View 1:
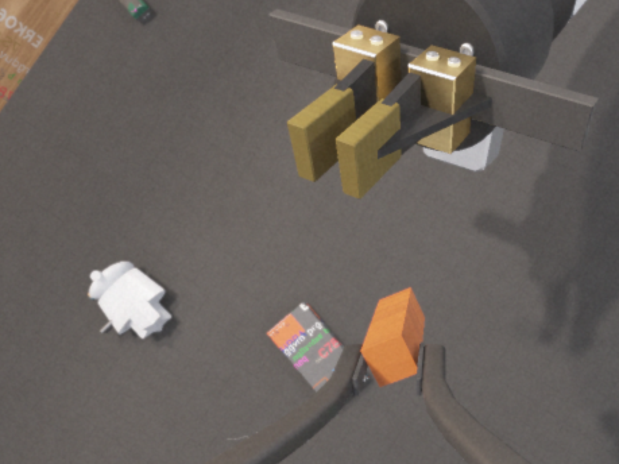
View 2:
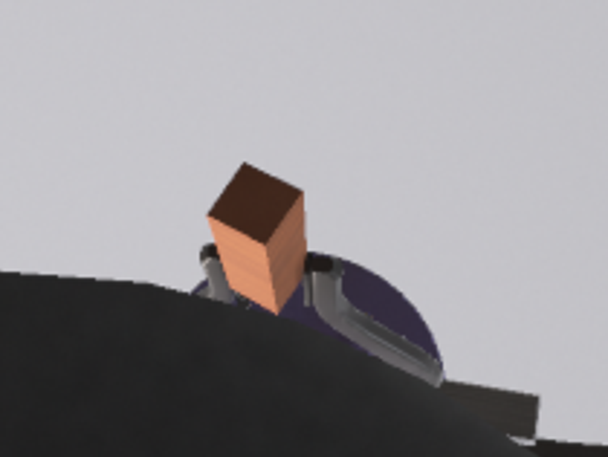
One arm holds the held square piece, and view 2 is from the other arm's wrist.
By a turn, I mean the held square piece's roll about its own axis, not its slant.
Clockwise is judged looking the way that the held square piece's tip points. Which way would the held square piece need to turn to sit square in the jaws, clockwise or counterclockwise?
clockwise

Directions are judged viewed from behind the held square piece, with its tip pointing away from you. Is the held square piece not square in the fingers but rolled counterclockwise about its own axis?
yes

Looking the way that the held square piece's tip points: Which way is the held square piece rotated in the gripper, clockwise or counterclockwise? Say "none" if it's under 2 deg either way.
counterclockwise
